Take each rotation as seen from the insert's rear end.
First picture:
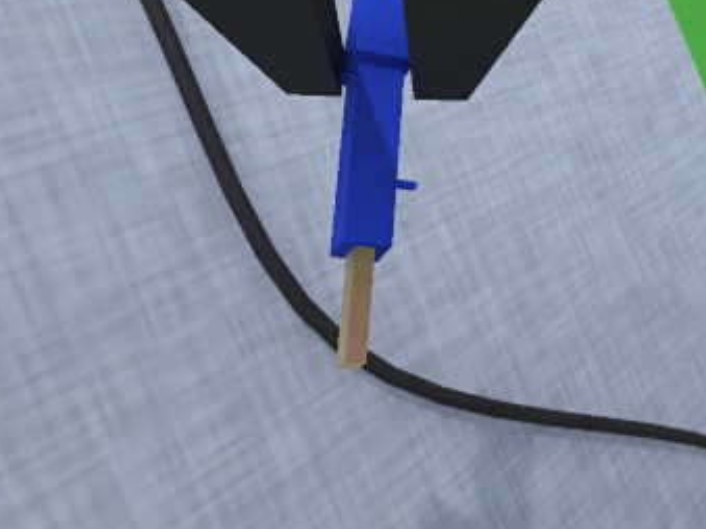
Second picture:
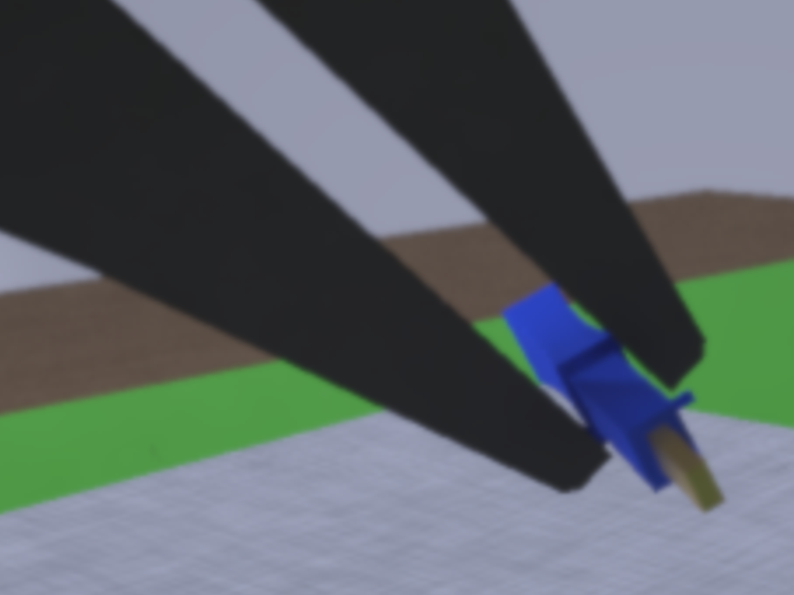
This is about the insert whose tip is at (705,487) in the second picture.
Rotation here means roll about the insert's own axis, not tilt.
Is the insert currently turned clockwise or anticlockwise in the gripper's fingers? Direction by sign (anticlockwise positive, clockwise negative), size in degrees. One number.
+18.4
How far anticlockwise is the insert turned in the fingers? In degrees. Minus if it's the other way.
+18.4
